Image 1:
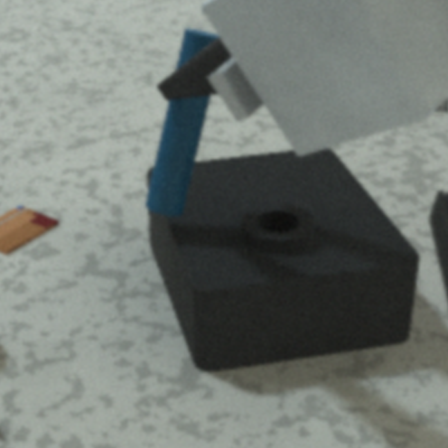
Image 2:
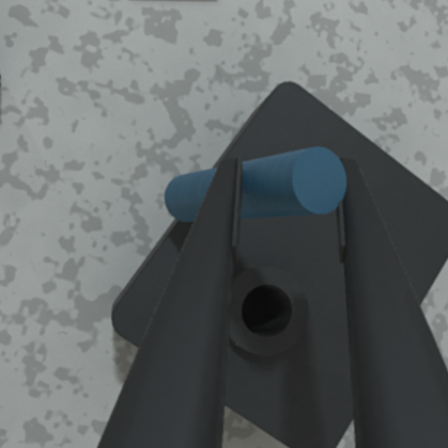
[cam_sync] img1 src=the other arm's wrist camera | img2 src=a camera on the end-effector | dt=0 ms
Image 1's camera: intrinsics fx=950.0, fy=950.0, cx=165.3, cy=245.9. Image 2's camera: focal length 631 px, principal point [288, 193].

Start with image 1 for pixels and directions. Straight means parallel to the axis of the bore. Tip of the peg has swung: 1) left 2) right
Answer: 1
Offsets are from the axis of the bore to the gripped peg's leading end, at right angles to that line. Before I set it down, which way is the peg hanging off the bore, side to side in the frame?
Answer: Left
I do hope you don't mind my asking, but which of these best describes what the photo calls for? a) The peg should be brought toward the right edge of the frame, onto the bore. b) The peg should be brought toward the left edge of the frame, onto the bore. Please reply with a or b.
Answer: a
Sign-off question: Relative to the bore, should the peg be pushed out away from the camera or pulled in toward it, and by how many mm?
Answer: In toward the camera, 2.7 mm
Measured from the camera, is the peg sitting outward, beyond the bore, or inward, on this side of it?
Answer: Outward
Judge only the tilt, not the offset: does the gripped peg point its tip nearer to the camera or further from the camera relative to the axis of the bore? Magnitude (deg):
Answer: 13° nearer
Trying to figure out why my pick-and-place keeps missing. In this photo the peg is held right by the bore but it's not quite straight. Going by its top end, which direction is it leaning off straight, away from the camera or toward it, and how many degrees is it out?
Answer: Away from the camera, 13°
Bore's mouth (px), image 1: [278, 221]
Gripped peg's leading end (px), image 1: [163, 209]
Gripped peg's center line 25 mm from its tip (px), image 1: [179, 141]
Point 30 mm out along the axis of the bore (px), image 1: [281, 144]
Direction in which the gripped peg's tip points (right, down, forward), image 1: [-0.22, 0.92, 0.32]
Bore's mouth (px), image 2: [267, 310]
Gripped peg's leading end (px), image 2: [186, 198]
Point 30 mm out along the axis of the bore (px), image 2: [295, 318]
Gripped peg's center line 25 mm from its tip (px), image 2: [229, 192]
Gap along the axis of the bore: 3.3 mm
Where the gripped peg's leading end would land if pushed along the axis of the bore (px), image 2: [185, 199]
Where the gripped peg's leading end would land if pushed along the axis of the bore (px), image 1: [164, 217]
